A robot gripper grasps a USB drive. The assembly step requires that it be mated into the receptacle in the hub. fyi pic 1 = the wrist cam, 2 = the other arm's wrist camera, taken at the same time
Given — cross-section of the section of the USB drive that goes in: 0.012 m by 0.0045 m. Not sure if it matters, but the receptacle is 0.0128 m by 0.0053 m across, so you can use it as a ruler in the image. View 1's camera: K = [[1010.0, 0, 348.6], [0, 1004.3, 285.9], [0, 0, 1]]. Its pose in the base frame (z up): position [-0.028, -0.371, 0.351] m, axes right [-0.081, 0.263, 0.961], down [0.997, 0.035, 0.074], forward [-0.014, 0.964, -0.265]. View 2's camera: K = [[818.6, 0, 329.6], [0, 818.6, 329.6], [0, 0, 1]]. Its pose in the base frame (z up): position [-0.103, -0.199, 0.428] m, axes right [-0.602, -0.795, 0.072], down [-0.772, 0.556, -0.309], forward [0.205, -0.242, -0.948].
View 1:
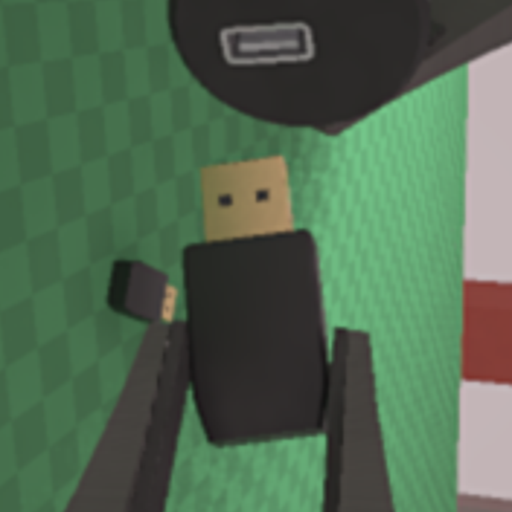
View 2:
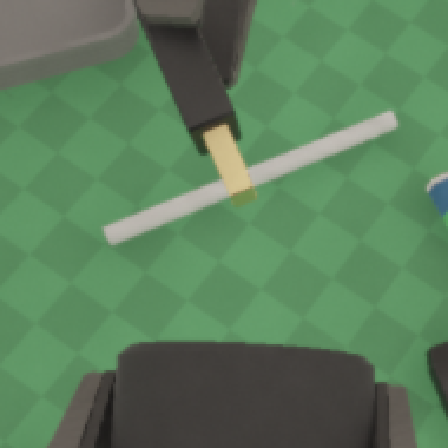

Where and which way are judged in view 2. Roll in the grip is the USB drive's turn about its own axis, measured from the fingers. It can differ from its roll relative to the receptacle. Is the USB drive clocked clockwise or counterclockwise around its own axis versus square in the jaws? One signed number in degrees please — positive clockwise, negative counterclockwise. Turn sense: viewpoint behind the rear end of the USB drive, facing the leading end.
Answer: -5.6

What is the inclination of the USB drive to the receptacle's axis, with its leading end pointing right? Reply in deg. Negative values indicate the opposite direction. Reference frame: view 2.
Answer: 26.6

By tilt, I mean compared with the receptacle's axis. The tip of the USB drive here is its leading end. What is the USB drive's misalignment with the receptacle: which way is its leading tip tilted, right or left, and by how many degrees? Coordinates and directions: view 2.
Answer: Right, 26.6 degrees

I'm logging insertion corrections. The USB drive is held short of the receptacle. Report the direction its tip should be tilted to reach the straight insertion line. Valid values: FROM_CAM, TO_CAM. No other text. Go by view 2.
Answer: TO_CAM

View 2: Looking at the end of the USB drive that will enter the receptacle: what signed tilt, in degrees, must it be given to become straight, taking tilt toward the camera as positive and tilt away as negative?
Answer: 3.0°

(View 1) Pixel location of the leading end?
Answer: (243, 166)

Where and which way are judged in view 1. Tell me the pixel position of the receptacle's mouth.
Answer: (267, 44)

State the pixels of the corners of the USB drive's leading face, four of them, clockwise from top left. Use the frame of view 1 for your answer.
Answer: (199, 166), (282, 154), (286, 166), (206, 177)

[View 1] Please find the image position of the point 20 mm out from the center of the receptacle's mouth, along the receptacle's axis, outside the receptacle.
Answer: (256, 123)

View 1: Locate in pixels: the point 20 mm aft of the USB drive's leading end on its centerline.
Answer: (255, 299)

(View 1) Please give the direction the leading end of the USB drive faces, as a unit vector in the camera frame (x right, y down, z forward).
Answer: [-0.11, -0.96, 0.27]

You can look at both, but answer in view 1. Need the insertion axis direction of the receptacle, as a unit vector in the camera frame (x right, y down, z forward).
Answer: [0.03, -0.75, 0.66]

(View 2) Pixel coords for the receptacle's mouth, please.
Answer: (241, 355)

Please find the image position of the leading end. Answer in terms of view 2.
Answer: (244, 198)

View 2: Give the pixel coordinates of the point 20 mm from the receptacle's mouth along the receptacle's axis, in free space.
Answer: (247, 241)

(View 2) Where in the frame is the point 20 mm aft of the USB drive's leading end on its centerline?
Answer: (199, 95)

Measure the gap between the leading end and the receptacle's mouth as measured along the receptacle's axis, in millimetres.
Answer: 28.1

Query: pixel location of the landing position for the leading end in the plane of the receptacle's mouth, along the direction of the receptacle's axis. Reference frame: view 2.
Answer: (235, 355)

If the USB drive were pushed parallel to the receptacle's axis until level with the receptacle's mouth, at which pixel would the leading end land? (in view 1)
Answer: (260, 50)
